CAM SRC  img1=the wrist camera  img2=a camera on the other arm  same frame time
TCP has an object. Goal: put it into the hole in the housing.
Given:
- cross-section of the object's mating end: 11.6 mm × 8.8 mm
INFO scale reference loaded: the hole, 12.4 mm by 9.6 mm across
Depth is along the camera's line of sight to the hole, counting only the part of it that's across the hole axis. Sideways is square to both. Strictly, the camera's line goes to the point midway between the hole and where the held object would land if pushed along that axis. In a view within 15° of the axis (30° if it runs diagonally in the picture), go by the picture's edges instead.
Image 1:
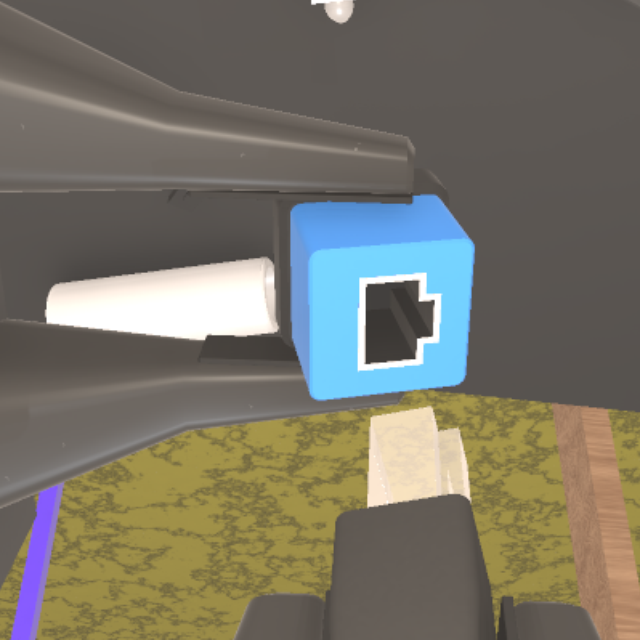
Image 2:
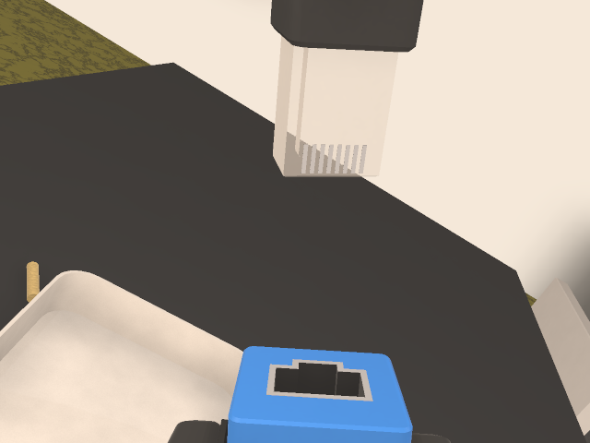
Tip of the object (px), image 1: (412, 453)
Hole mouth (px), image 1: (391, 322)
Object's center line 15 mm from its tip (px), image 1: (414, 553)
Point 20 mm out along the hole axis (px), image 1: (432, 403)
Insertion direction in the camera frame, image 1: [-0.23, -0.42, 0.88]
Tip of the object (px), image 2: (324, 167)
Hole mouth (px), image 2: (318, 381)
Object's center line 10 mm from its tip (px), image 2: (333, 84)
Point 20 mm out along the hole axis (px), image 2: (328, 243)
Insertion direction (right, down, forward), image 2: [-0.06, 0.98, 0.20]
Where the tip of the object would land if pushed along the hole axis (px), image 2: (308, 400)
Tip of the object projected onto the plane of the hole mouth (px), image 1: (352, 316)
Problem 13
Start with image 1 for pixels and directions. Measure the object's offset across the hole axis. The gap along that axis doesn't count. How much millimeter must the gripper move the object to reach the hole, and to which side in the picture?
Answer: 4 mm to the right
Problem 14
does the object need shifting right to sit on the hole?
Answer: yes
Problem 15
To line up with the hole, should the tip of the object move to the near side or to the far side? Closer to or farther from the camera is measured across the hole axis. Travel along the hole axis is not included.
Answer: Far side
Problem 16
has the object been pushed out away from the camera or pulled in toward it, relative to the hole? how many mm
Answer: pulled in toward the camera, 3 mm
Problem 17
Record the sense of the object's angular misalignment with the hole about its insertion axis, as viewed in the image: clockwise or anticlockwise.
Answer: anticlockwise
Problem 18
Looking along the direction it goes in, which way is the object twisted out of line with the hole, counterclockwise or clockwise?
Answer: It's twisted 14° counterclockwise out of line.
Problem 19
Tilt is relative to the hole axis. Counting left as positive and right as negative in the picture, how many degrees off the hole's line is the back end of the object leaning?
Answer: 14°
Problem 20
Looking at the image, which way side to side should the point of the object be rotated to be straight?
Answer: Left
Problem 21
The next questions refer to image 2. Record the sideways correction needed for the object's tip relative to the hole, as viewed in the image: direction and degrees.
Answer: Right, 3°
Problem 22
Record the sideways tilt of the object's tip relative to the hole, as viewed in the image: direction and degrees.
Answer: Left, 3°
